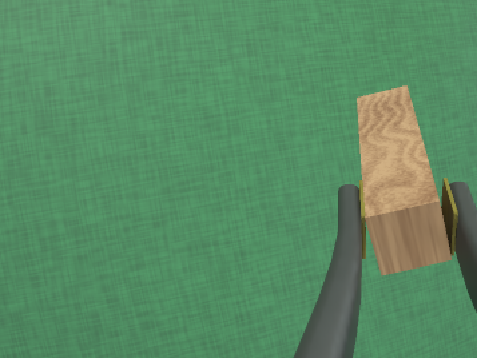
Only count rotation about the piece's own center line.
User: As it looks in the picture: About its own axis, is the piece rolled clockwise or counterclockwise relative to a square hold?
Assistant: Counterclockwise

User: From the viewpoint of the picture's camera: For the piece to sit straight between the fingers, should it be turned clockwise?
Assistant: Yes

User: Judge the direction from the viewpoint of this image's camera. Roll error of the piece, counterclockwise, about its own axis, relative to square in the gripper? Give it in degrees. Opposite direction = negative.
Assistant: 13

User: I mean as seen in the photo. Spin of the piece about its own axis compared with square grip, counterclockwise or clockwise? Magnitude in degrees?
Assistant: 13° counterclockwise
